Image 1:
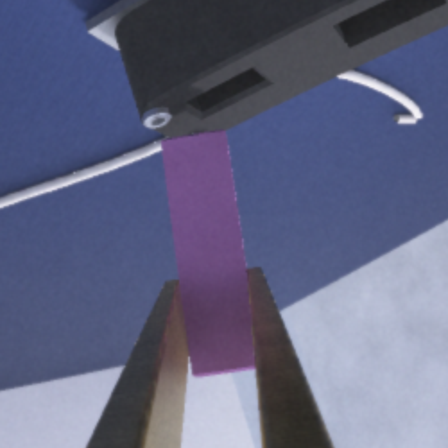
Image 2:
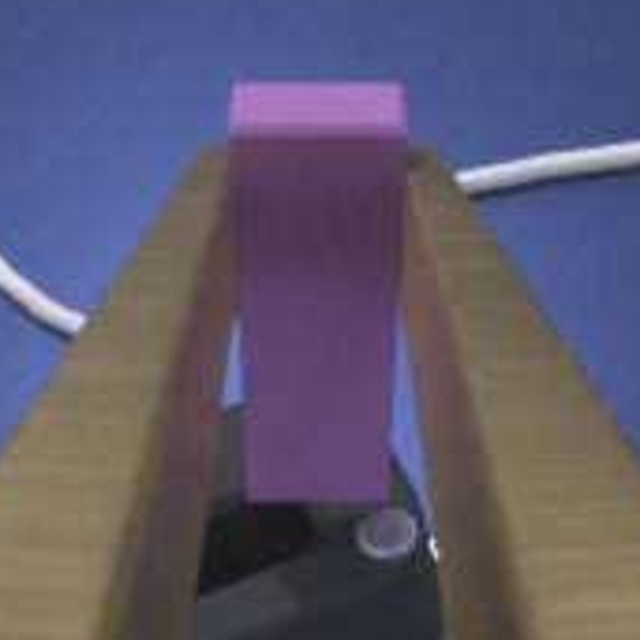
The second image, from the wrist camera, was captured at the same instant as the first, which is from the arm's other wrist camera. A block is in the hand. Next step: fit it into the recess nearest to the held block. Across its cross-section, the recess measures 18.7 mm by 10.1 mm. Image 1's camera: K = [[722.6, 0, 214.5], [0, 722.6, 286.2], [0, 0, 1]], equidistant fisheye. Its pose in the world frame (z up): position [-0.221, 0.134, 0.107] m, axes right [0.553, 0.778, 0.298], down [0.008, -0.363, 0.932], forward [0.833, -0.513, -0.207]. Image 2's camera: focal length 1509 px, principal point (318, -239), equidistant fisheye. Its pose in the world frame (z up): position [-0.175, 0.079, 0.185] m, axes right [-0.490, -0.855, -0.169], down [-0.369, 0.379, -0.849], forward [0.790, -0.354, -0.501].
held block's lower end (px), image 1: (194, 137)
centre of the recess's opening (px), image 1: (226, 94)
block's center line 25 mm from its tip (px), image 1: (208, 237)
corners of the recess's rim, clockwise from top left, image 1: (184, 105), (251, 70), (268, 83), (203, 116)
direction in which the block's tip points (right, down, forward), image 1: [-0.14, -0.98, 0.13]
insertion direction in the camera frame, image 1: [-0.30, -0.93, 0.21]
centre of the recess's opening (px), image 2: (236, 538)
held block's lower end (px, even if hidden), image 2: (318, 479)
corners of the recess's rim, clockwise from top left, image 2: (149, 533), (295, 477), (325, 541), (175, 599)
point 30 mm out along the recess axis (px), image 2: (175, 397)
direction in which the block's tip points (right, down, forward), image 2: [0.00, 0.89, 0.45]
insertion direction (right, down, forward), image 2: [0.17, 0.85, 0.50]
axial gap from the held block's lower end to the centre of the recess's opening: 6.9 mm
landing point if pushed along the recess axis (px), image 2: (328, 508)
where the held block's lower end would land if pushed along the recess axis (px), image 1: (186, 113)

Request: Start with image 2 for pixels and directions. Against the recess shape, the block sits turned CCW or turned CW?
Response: CW

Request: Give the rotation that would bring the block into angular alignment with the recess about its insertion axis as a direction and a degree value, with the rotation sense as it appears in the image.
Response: anticlockwise 21 deg

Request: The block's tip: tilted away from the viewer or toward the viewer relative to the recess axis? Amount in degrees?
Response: 1° toward

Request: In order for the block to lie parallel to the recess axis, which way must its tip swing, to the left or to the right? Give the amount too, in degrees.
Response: 10° right

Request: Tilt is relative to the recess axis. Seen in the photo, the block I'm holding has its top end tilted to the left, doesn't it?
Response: No

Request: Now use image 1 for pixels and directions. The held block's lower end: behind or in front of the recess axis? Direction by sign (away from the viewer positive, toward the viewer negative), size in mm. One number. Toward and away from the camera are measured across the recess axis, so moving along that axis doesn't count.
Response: 2.7

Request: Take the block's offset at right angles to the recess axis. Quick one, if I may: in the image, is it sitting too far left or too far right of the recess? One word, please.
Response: left

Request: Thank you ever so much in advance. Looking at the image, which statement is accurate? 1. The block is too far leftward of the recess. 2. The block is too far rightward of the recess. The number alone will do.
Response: 1
